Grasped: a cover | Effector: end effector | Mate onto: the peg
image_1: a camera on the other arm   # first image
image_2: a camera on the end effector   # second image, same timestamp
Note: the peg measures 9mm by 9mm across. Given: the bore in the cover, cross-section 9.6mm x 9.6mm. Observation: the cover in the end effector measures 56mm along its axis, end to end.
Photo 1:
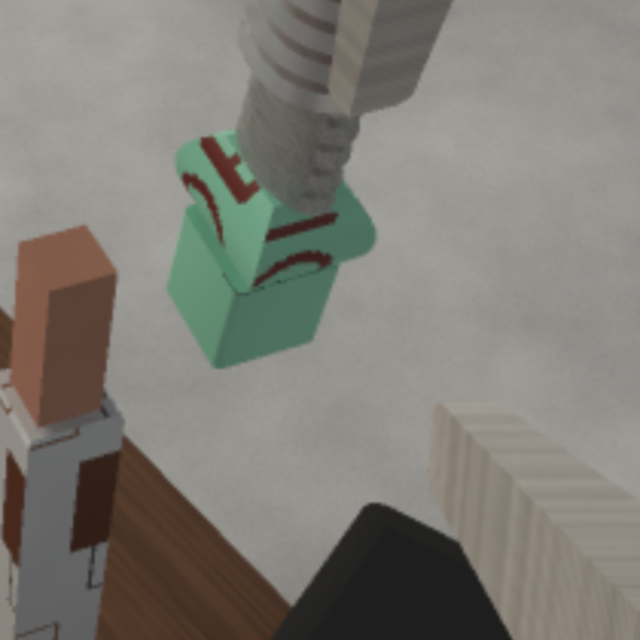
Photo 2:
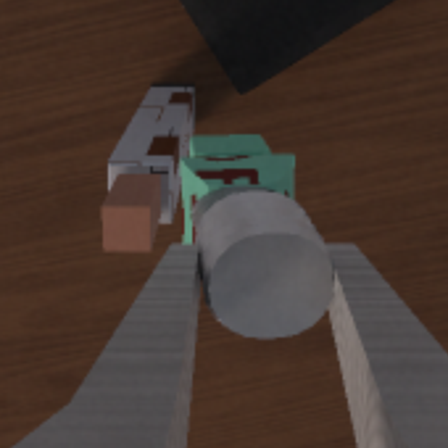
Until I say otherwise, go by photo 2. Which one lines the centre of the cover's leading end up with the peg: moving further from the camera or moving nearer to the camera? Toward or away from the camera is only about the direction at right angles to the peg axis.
Further
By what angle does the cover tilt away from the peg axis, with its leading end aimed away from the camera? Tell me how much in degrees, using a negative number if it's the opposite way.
2
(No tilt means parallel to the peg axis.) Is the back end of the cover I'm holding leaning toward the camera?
Yes.
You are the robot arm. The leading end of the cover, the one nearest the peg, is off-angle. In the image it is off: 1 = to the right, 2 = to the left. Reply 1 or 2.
2
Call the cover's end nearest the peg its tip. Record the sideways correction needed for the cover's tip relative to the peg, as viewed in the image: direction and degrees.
Right, 6°
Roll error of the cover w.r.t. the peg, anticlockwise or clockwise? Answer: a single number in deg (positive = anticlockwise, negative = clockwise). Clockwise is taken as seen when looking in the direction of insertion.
0
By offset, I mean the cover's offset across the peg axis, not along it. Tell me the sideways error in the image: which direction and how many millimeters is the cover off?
Right, 15.3 mm
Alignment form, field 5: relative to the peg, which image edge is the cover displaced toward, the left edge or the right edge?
Right edge
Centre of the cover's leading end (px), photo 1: (238, 314)
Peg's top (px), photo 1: (67, 257)
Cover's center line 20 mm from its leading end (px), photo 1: (274, 195)
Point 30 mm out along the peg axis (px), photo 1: (86, 56)
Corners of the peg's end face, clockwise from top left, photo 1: (18, 242), (85, 224), (118, 272), (49, 291)
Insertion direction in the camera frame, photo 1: [-0.03, 0.69, 0.72]
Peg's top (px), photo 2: (126, 229)
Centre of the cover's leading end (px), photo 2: (225, 170)
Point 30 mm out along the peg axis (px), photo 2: (103, 289)
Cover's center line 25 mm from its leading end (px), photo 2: (241, 210)
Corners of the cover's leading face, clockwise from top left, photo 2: (189, 135), (262, 133), (261, 203), (190, 205)
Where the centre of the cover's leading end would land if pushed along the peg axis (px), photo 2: (226, 165)
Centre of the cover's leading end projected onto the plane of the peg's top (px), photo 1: (234, 336)
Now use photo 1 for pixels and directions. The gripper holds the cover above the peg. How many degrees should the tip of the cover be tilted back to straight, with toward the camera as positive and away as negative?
+5°
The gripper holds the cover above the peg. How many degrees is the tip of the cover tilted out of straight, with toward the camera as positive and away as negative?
-5°
